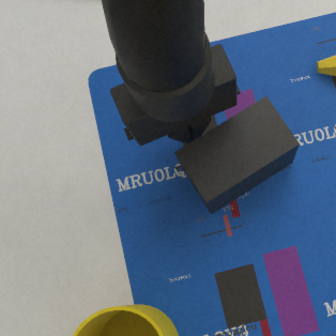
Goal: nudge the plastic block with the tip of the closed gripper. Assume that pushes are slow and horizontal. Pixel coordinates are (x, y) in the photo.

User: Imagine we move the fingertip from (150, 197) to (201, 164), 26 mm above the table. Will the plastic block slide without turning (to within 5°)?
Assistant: No.

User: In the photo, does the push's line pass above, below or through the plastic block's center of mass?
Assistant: Above it

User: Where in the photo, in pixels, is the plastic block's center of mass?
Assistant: (237, 158)

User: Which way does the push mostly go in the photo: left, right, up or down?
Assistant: right
